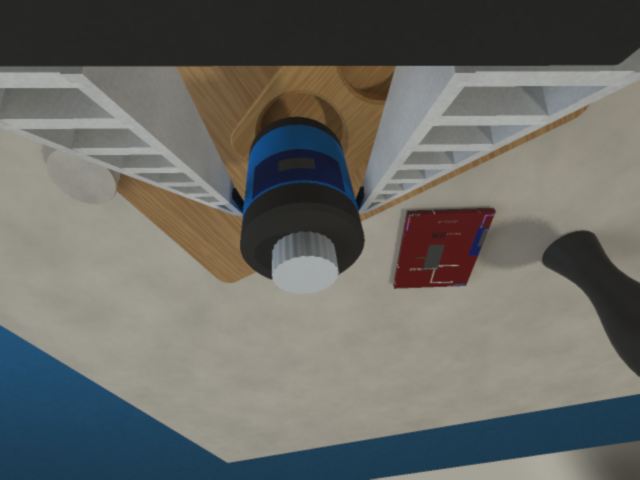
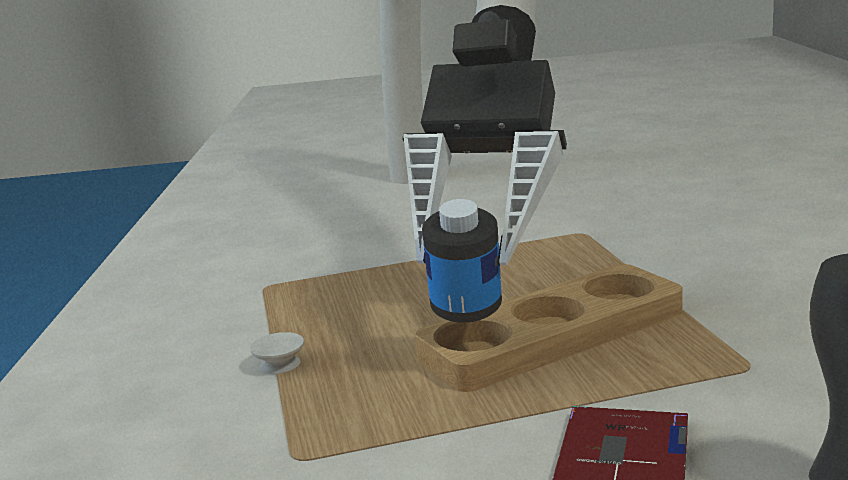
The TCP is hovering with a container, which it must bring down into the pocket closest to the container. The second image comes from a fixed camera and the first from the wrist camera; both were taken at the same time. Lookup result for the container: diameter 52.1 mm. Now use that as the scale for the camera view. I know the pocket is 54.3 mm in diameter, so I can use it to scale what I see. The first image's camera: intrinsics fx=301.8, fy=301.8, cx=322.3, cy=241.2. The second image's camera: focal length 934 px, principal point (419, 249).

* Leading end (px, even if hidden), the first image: (296, 159)
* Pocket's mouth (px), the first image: (302, 141)
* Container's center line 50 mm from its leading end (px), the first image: (301, 223)
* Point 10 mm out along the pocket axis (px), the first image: (301, 147)
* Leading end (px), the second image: (466, 302)
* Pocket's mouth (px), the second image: (472, 333)
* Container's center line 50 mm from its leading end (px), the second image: (461, 244)
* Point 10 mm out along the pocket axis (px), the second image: (471, 321)
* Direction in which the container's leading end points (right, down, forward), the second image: [0.09, 0.84, 0.53]
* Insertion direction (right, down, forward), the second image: [0.10, 0.93, 0.34]
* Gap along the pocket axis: 25.1 mm
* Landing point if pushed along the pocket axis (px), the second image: (468, 334)
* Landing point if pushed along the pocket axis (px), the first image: (298, 143)
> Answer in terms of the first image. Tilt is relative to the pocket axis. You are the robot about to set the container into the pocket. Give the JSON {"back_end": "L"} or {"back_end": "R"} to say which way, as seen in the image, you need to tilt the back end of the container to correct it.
{"back_end": "L"}
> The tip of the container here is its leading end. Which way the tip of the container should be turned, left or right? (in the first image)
It should be turned to the right.
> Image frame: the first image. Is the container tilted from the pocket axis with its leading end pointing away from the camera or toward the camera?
Toward
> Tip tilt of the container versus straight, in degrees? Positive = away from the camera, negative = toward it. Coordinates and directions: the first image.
-11°
